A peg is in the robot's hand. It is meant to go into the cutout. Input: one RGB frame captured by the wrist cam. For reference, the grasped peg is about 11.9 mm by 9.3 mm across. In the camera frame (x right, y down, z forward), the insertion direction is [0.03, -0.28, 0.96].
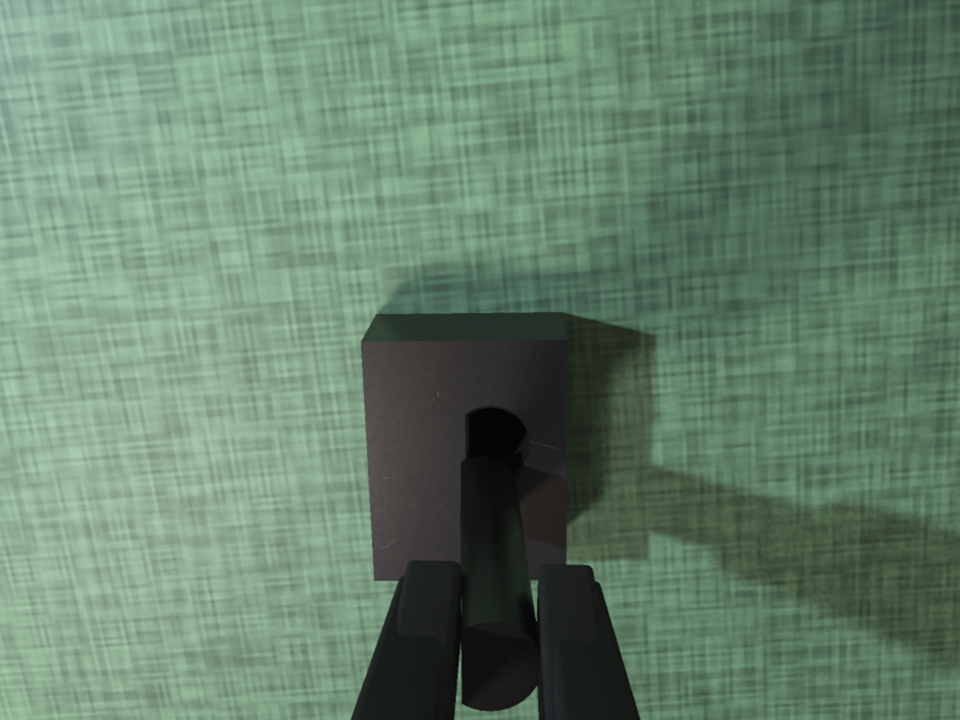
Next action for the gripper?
Swing the peg's tail end 3° to the left, pivoting on its tip. Move the peg 1.2 mm to the right and 7.9 mm toward the viewer. Then slide it straight in.
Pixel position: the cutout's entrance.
(491, 445)
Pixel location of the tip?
(481, 490)
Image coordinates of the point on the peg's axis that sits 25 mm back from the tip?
(485, 562)
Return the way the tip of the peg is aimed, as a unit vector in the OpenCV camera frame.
[-0.02, -0.28, 0.96]
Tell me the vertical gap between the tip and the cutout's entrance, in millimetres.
0.5 mm
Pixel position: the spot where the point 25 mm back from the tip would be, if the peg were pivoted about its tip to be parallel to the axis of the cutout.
(475, 562)
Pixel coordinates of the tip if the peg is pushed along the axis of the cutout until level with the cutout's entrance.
(481, 489)
